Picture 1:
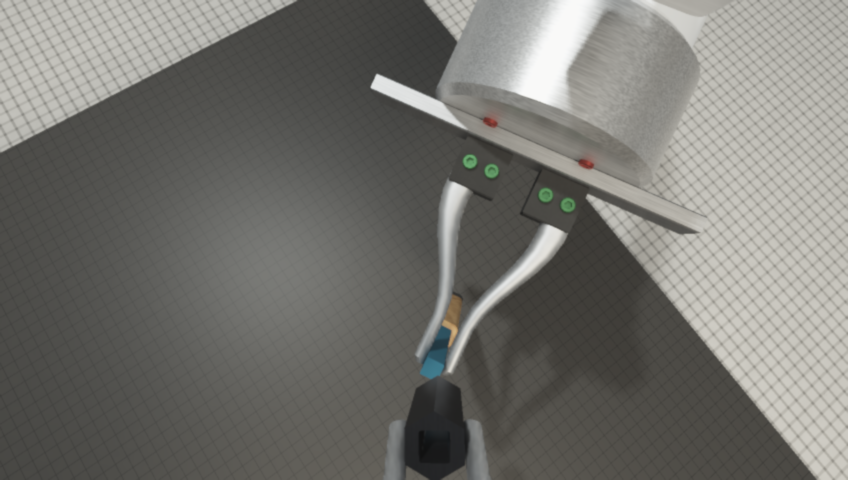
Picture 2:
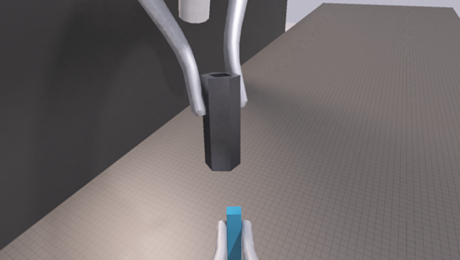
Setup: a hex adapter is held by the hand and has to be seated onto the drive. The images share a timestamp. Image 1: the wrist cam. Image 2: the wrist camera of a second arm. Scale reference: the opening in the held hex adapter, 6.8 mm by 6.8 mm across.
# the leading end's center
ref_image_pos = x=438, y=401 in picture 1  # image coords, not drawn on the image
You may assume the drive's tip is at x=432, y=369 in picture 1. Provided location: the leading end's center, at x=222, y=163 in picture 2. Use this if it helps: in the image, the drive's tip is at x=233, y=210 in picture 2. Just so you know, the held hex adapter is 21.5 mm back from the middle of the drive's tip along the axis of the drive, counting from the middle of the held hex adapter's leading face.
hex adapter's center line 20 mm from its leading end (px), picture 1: x=436, y=422
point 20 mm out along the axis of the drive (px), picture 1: x=425, y=390
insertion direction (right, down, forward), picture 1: [0.11, -0.03, 0.99]
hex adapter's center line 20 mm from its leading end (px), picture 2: x=221, y=118
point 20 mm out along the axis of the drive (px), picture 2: x=233, y=167
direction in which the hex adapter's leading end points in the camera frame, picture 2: [0.02, 0.93, 0.36]
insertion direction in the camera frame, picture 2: [0.01, 0.97, 0.24]
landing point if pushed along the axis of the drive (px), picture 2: x=223, y=209
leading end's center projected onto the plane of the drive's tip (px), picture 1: x=443, y=377
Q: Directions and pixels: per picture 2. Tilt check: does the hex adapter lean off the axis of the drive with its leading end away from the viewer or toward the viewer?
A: away
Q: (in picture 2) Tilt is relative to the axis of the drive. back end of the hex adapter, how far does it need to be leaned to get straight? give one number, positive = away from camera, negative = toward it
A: +7°
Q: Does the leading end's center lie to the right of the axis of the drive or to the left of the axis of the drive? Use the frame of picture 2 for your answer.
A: left
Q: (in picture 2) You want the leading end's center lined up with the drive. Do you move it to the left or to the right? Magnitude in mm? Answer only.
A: 4.4 mm right
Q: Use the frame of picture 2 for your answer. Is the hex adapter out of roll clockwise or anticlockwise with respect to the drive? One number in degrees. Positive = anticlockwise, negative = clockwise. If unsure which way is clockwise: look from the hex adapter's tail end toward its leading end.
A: 26
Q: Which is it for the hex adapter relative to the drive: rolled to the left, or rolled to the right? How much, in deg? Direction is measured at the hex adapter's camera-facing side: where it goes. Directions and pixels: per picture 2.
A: 26° right
